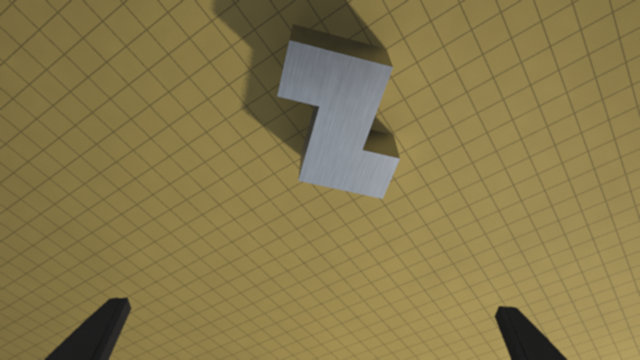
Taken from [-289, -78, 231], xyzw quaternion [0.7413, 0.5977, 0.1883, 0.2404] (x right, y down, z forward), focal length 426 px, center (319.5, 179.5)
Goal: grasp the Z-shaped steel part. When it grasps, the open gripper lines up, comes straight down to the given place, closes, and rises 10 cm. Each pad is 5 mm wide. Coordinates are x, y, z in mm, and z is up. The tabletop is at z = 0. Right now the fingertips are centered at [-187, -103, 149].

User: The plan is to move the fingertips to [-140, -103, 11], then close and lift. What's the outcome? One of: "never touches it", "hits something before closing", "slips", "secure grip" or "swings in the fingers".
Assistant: slips
